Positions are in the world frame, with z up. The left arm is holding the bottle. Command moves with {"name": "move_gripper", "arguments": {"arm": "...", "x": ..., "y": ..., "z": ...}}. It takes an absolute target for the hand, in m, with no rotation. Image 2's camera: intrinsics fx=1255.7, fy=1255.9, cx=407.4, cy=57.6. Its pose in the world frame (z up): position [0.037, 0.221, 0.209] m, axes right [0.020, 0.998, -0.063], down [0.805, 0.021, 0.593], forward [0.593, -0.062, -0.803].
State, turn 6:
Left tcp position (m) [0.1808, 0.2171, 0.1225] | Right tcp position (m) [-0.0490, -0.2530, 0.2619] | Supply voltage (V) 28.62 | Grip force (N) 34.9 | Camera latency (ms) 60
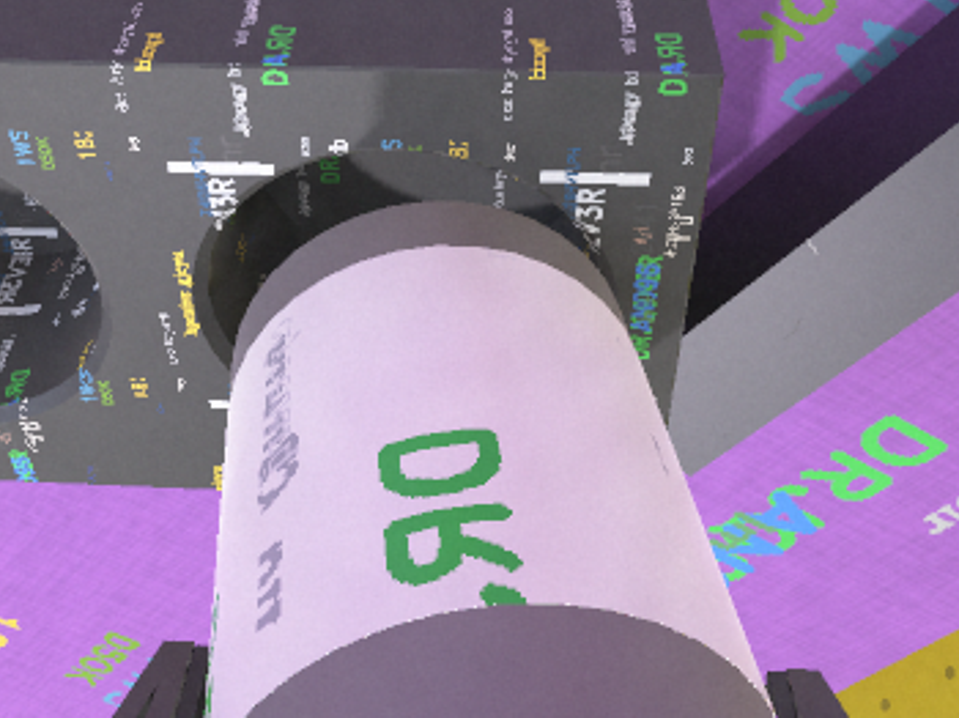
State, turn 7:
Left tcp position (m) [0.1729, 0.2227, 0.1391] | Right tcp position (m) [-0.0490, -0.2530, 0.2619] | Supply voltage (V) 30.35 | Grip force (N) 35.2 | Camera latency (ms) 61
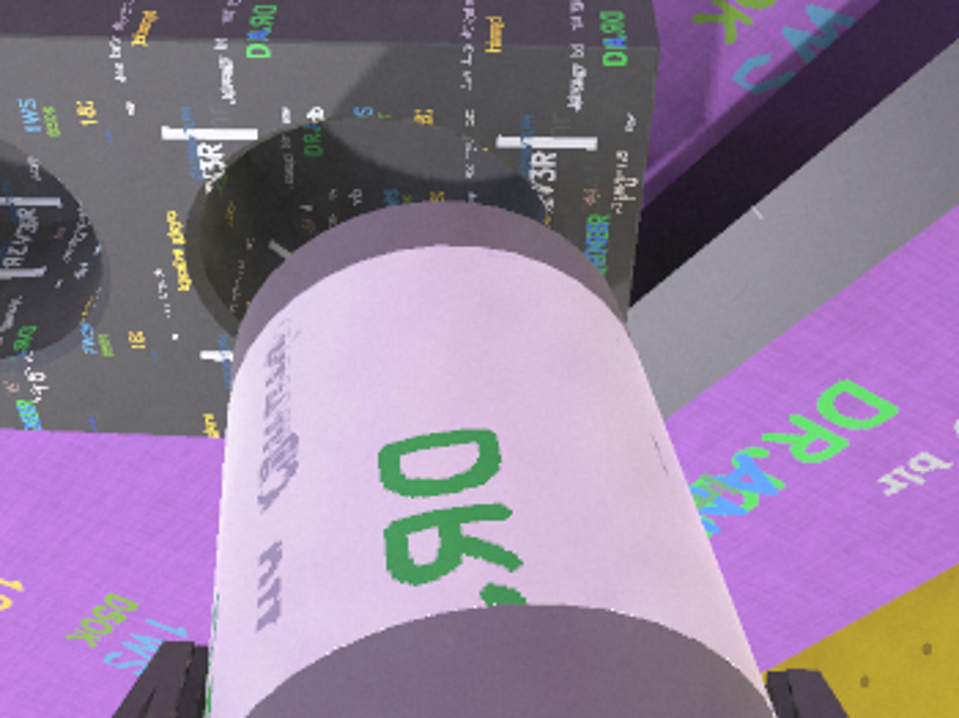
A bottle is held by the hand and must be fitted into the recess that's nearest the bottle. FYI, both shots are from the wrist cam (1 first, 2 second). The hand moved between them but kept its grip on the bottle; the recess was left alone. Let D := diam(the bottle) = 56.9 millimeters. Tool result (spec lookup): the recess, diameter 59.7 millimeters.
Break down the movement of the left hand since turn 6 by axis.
[-0.0079, 0.0056, 0.0166]
